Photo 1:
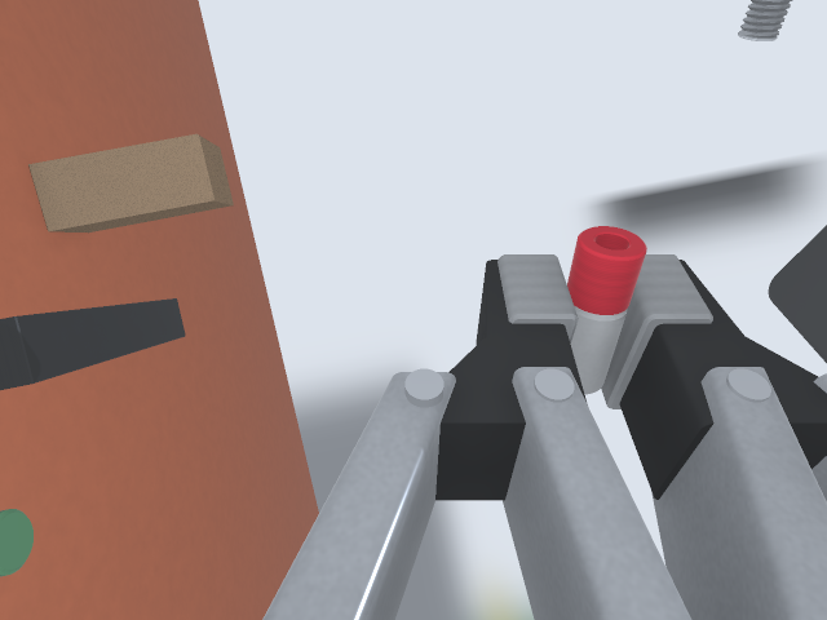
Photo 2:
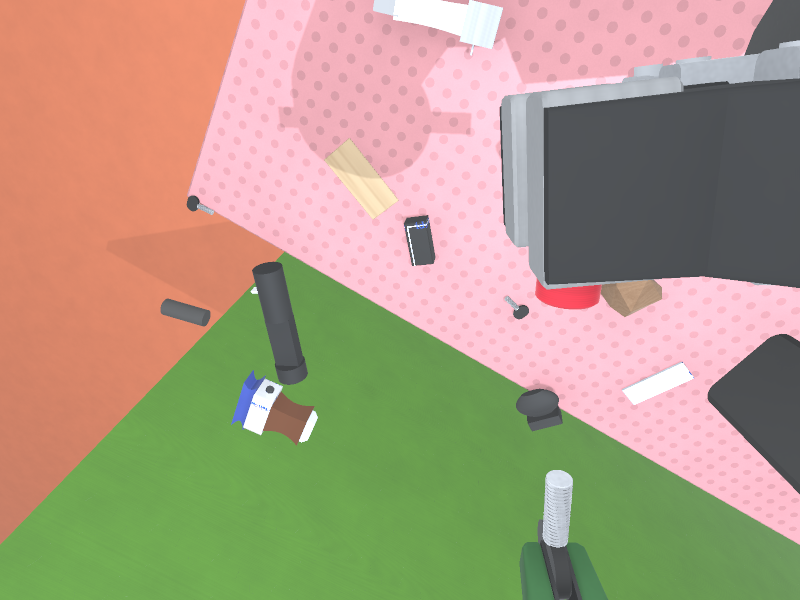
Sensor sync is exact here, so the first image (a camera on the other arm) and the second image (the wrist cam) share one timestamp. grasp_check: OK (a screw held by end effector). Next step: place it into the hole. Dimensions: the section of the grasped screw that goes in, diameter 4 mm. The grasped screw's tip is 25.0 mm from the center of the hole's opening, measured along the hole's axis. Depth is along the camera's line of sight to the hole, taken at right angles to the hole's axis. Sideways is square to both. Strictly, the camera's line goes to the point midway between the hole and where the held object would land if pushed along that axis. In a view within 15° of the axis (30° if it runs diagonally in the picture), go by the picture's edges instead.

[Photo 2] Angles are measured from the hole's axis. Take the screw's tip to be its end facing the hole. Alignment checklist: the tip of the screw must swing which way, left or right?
right
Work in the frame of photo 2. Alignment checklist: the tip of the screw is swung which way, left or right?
left
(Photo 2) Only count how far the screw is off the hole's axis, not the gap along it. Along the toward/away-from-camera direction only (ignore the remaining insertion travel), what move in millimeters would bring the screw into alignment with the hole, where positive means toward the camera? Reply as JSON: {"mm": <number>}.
{"mm": -9.9}
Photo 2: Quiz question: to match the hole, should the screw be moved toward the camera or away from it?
Away from it
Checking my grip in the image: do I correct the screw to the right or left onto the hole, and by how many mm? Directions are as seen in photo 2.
Left, 2.5 mm
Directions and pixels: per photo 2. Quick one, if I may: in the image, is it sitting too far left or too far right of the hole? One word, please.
right
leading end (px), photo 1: (756, 37)
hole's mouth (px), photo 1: (612, 240)
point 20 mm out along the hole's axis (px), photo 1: (654, 87)
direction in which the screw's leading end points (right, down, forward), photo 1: [0.00, 0.75, 0.66]
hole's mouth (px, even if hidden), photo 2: (566, 298)
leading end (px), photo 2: (559, 478)
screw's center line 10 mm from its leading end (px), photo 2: (555, 528)
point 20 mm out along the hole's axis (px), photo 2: (551, 411)
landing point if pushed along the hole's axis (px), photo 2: (581, 326)
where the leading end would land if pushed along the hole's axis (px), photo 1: (682, 237)
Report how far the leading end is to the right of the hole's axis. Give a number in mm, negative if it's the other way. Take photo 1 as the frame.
+8.6
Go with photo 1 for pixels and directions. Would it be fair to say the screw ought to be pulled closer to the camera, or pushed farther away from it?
pulled
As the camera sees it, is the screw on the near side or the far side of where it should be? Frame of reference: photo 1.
the far side
